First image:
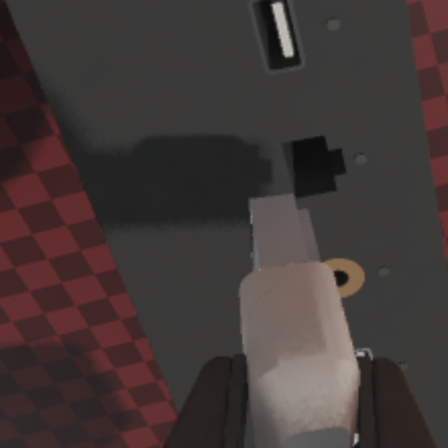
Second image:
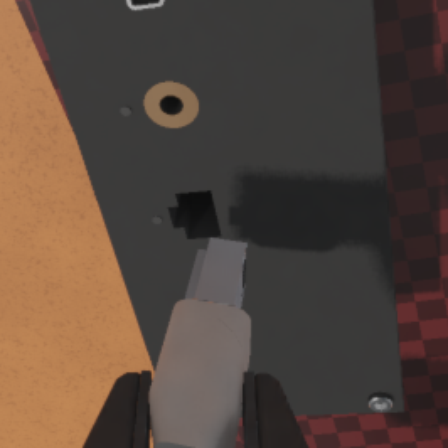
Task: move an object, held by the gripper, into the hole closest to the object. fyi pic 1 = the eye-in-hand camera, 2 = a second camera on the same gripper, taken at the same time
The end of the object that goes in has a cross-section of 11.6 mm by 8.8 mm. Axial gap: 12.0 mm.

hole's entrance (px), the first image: [309, 167]
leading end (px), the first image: [271, 224]
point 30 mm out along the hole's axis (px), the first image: [323, 320]
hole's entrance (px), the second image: [198, 215]
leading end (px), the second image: [228, 261]
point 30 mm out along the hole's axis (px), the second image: [181, 345]
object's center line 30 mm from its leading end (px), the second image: [193, 418]
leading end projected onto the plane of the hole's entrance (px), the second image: [231, 216]
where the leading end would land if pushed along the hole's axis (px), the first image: [270, 170]

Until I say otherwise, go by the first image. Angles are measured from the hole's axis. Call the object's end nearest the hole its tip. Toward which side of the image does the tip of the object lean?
Left

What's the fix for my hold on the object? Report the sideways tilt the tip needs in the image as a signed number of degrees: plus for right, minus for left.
7°

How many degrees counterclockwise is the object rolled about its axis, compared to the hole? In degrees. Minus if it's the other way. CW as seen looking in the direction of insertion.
-11

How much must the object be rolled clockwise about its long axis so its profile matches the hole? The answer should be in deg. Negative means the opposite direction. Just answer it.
-11

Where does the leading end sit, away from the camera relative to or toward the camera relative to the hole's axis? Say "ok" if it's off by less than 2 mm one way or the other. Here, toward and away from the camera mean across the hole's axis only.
ok
